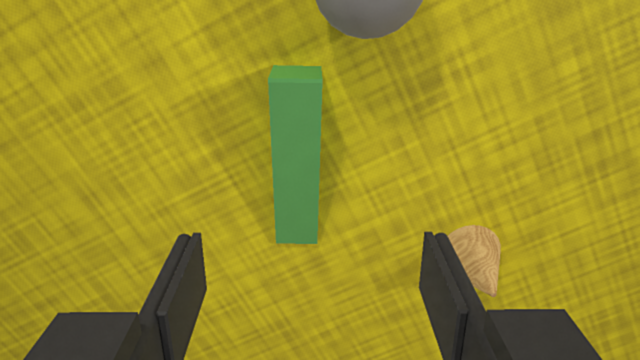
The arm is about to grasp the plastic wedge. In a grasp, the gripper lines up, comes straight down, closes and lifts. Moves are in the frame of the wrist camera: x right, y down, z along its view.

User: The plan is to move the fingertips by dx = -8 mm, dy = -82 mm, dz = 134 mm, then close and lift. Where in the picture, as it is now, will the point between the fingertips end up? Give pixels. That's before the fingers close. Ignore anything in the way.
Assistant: (301, 65)

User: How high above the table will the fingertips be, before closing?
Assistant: 10 mm

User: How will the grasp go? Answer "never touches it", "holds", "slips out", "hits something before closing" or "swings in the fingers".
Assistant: holds
